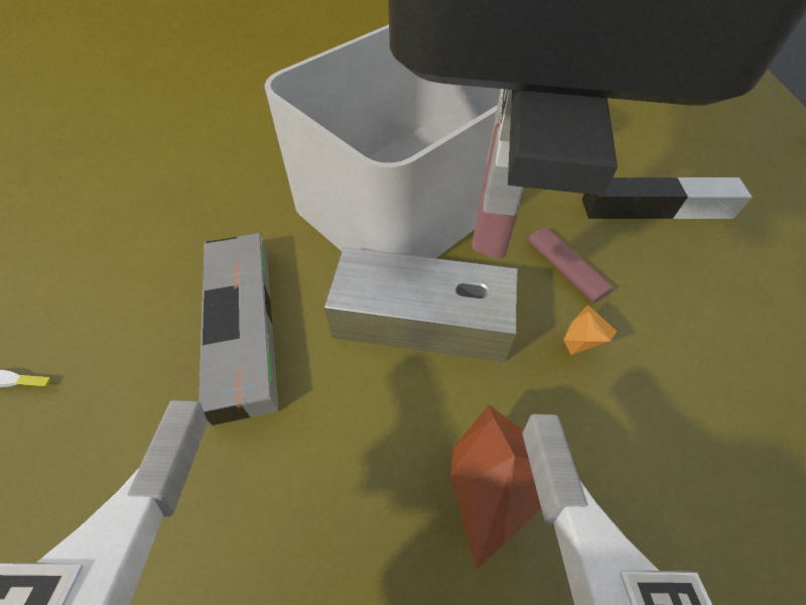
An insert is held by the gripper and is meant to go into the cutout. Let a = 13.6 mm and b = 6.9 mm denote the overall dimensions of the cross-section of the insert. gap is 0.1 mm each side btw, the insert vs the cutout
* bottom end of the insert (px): (488, 250)
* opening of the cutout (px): (471, 290)
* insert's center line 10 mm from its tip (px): (493, 230)
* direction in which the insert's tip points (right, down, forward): [-0.02, 0.64, 0.77]
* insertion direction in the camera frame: [-0.01, 0.58, 0.82]
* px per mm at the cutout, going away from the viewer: 1.8
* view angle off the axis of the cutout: 38°
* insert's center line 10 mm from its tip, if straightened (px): (493, 231)
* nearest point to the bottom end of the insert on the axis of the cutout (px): (481, 246)
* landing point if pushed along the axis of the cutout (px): (478, 294)

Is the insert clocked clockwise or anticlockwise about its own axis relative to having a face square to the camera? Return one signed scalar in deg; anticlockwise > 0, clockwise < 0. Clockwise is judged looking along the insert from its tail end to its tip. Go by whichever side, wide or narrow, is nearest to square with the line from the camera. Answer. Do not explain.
-15

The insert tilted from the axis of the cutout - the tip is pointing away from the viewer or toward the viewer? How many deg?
5° toward

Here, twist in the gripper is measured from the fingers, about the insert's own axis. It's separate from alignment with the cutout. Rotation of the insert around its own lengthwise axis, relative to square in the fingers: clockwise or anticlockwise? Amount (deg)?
22° clockwise

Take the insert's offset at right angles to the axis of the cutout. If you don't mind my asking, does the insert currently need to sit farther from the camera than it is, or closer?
farther

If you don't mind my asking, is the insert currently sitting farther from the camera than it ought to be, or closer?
closer

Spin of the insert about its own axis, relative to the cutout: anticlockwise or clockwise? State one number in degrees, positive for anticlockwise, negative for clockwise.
-22

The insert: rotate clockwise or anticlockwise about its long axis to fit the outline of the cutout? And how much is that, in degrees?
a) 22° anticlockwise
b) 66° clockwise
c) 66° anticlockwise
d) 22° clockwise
a

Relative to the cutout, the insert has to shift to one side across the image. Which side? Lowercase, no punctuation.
left
